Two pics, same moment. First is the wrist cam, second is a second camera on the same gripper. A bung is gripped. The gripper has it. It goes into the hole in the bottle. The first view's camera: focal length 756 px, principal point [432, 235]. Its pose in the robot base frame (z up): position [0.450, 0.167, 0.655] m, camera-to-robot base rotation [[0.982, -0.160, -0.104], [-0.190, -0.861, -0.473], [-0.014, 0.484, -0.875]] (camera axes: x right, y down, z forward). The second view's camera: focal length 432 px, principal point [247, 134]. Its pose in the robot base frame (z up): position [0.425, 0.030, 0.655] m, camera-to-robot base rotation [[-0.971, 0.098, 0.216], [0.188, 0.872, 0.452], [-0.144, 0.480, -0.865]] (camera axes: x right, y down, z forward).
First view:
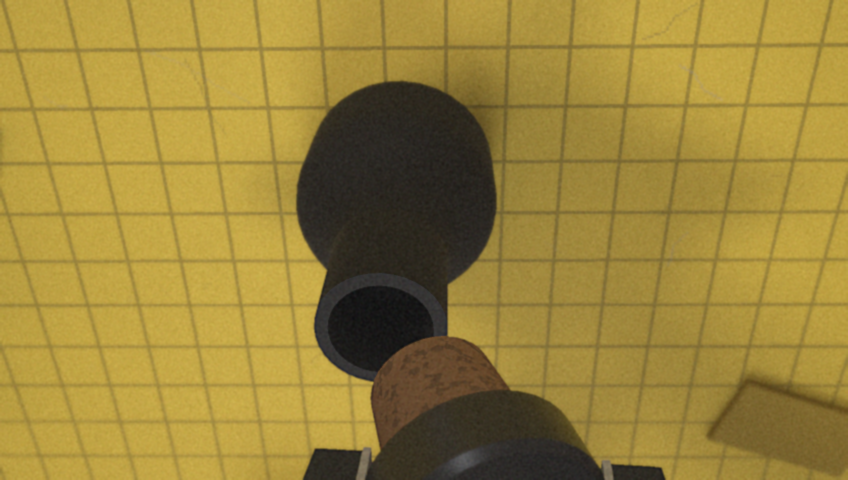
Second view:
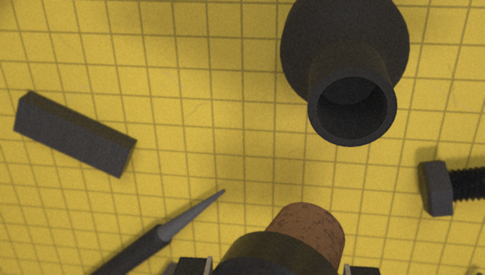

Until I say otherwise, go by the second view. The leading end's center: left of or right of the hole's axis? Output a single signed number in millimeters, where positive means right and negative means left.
-12

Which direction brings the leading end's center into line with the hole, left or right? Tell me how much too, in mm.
Right, 12 mm

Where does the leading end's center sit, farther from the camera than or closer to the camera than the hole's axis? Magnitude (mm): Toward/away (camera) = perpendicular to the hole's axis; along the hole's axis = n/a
Farther, 15 mm

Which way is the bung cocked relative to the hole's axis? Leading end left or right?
Right

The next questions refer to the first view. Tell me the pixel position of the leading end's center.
[432, 388]

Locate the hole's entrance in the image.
[380, 330]

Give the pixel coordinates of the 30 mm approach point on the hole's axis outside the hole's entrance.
[366, 446]

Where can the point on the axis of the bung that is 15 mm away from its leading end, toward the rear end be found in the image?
[466, 467]

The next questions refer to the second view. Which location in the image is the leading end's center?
[309, 232]

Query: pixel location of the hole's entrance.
[351, 109]

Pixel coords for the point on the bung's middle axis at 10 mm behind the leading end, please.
[295, 260]

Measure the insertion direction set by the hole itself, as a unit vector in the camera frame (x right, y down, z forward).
[0.14, -0.48, 0.87]

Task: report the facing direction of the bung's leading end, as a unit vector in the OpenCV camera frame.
[0.43, -0.44, 0.79]

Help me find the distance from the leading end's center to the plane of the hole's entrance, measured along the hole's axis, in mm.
36 mm

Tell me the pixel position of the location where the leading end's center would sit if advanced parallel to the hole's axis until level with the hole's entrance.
[311, 154]

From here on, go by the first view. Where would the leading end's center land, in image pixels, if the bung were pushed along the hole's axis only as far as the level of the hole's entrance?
[435, 256]
